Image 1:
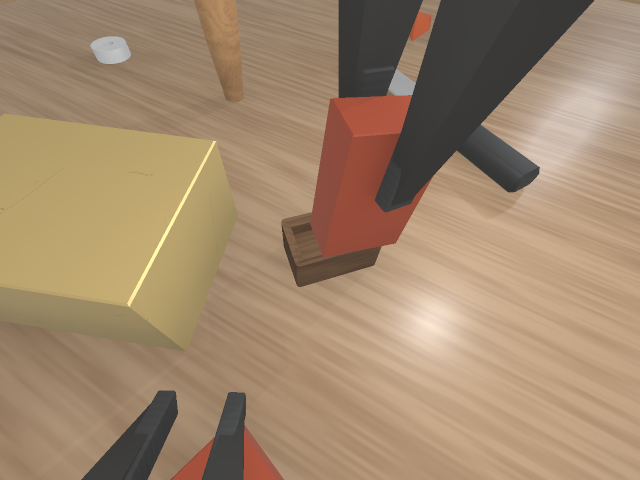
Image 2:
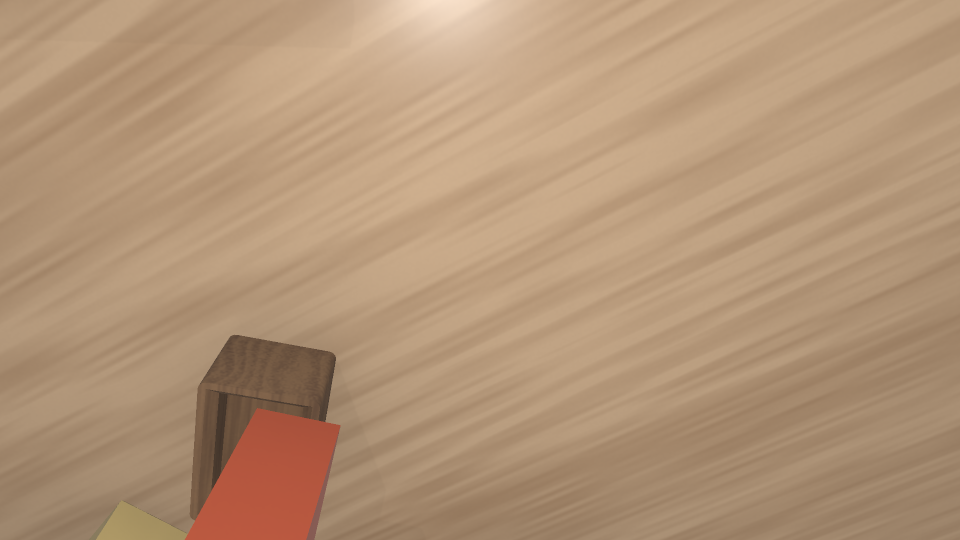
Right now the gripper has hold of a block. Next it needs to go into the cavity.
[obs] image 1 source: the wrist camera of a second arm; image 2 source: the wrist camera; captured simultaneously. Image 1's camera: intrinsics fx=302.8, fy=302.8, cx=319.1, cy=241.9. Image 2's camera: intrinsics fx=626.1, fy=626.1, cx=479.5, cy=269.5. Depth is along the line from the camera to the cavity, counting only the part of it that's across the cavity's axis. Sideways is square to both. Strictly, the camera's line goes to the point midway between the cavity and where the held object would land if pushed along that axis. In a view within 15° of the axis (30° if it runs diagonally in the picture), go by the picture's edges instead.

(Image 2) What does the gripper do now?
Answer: Tilt the block's rear end 5.4° away from the viewer, pivoting on its tip. Shift the block 7.4 mm to the left and 6.1 mm away from the viewer. Then push it straight in.
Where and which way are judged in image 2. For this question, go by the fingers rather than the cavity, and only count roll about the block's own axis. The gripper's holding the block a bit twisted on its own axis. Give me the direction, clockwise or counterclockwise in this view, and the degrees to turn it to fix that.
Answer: Counterclockwise, 10.9°
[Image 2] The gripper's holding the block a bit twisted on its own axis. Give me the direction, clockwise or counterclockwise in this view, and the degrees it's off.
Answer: Clockwise, 10.9°
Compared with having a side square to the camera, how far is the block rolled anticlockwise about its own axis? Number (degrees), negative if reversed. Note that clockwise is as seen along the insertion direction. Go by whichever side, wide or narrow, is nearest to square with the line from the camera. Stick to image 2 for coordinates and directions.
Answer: 7.9
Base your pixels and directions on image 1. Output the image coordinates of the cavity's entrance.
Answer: (331,231)
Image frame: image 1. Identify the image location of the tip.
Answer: (352,233)
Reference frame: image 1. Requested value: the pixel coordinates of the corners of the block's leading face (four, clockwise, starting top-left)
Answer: (310,224), (378,213), (395,244), (322,258)
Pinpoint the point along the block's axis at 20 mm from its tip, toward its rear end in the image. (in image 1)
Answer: (365,196)
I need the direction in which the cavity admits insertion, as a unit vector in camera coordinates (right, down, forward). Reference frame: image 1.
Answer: [-0.04, 0.55, 0.83]
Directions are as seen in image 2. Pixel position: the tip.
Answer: (286,478)
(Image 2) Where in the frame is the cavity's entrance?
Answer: (252,463)
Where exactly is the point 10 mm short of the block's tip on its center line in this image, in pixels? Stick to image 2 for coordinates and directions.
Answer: (272,513)
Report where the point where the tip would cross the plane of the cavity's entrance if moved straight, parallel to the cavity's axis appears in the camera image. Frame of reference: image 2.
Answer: (295,452)
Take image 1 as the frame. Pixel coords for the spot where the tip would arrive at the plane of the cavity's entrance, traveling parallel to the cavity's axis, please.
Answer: (350,244)
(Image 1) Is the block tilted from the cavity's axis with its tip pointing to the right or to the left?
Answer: Left
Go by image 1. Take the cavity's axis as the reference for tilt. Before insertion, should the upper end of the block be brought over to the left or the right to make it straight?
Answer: left
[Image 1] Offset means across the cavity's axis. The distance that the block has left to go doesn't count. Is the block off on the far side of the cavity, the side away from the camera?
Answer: No
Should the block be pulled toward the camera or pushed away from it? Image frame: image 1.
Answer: pushed
